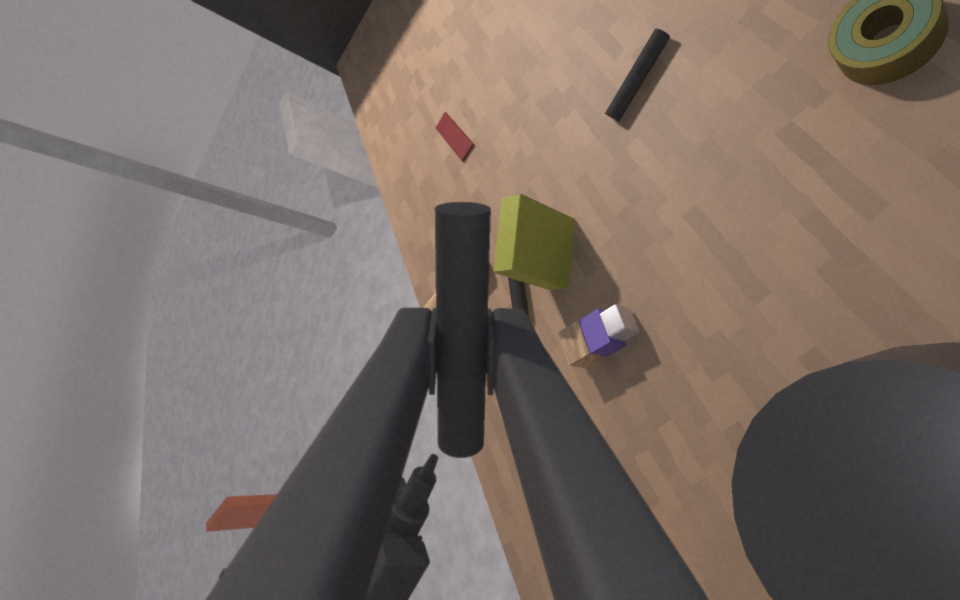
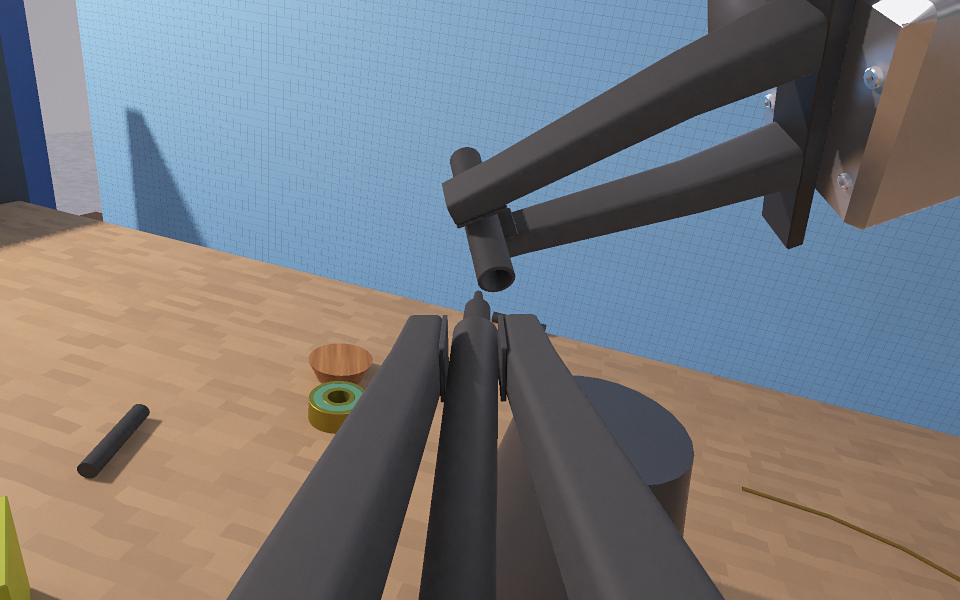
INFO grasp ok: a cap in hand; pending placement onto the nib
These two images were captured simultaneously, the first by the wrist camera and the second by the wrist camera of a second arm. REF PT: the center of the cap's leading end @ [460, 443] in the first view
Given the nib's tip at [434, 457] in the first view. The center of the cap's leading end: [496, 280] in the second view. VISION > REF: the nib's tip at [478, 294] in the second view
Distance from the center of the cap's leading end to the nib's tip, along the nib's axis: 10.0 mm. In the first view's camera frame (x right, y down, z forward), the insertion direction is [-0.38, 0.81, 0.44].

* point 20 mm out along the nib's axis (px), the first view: [464, 397]
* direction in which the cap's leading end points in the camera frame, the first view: [-0.02, 0.92, 0.40]
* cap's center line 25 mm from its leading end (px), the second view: [481, 220]
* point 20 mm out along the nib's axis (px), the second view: [481, 258]
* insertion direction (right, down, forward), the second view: [-0.03, 0.54, -0.84]
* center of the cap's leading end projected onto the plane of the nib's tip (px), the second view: [496, 299]
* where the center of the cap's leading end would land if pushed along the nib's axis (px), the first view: [445, 472]
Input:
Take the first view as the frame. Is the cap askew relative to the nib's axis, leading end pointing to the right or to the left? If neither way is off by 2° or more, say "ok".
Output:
right
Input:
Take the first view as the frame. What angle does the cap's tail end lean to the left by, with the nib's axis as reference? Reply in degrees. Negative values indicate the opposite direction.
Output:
+22
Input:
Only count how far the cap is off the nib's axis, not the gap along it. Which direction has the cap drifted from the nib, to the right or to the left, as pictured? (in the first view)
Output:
It has drifted to the right.
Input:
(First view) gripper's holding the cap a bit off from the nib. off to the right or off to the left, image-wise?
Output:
to the right
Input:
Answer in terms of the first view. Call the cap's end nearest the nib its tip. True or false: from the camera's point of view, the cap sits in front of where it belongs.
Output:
True
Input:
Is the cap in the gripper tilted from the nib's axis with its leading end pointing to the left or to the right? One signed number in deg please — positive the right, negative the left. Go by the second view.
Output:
+12
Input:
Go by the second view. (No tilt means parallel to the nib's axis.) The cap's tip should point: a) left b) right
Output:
a
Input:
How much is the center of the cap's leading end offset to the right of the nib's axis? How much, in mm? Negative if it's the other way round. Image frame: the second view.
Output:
+4.8
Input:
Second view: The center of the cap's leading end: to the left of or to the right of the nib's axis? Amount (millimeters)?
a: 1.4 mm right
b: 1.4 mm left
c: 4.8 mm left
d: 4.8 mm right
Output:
d
